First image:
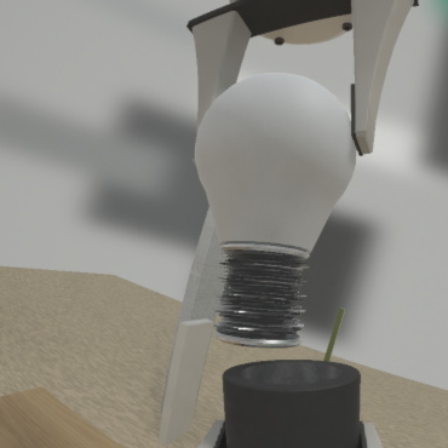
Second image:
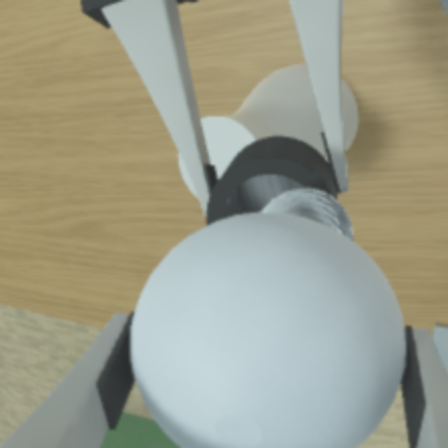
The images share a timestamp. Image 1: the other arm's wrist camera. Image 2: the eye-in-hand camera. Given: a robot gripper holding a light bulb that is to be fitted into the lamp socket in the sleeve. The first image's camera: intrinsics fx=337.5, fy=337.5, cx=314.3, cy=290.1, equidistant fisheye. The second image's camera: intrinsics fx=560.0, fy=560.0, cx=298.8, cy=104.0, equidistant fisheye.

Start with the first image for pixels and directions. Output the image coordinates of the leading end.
[257, 340]
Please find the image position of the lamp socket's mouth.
[291, 371]
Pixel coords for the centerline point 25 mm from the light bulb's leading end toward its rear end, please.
[264, 251]
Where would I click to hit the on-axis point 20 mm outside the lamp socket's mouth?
[290, 298]
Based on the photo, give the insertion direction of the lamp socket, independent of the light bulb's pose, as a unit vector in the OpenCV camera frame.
[0.01, 1.00, -0.02]
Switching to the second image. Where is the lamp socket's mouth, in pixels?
[271, 221]
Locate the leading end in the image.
[305, 231]
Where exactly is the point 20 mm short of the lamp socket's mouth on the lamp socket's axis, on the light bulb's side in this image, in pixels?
[264, 248]
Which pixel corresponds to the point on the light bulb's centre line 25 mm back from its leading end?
[292, 272]
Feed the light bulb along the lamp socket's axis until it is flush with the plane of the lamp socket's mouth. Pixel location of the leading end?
[306, 221]
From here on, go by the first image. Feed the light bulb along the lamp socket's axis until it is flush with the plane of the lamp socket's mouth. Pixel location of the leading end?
[258, 369]
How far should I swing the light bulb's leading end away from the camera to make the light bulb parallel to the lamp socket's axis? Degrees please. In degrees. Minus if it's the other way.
-1
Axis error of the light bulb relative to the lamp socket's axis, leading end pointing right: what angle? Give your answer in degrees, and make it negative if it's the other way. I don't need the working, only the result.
-5
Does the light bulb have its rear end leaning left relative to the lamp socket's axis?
no
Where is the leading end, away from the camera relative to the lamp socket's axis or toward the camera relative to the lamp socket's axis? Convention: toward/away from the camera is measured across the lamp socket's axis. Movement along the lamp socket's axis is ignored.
away
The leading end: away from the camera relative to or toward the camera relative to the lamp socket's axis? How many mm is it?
3.8 mm away
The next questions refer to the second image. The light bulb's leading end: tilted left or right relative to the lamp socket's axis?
right
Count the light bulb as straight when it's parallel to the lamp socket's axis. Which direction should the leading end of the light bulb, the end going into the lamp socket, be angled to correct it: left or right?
left
